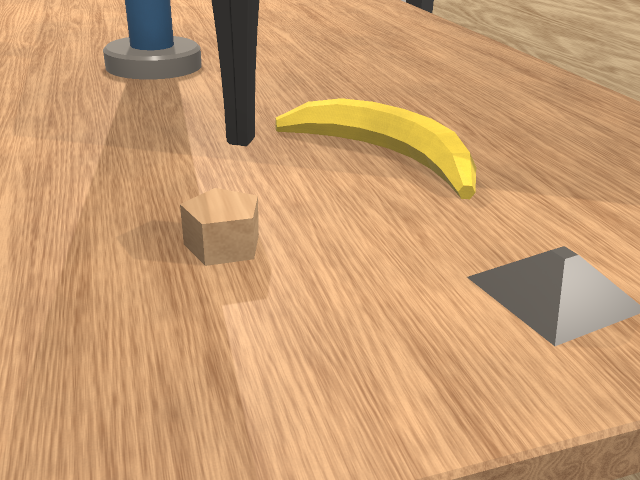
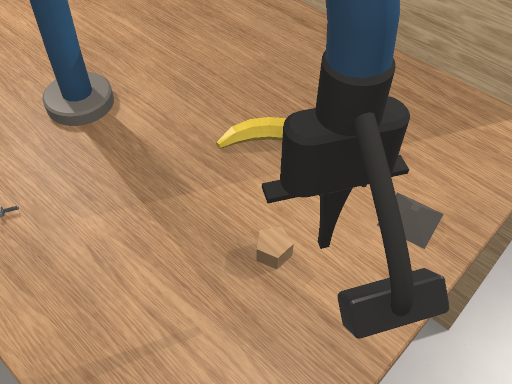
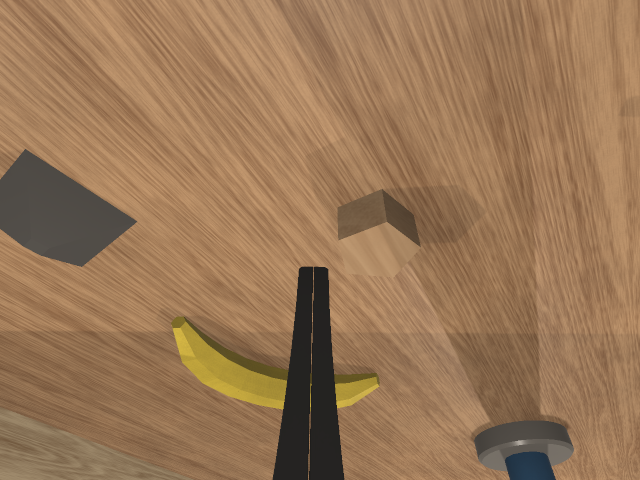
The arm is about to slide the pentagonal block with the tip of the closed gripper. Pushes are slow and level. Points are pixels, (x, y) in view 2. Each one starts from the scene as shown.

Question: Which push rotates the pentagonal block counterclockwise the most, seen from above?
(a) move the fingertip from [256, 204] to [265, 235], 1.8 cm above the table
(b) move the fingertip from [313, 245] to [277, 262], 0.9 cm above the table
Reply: (a)

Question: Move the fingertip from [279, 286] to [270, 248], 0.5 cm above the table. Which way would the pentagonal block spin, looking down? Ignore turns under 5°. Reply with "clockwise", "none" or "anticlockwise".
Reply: none

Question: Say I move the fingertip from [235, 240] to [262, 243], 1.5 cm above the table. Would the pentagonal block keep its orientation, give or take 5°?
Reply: Yes.

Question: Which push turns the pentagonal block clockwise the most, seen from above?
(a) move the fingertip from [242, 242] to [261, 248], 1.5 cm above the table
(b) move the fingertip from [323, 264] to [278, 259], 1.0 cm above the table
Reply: (b)

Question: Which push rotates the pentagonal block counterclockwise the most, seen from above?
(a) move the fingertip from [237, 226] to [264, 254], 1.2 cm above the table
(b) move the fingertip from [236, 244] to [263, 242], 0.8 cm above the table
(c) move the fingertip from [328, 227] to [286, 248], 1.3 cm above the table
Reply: (a)
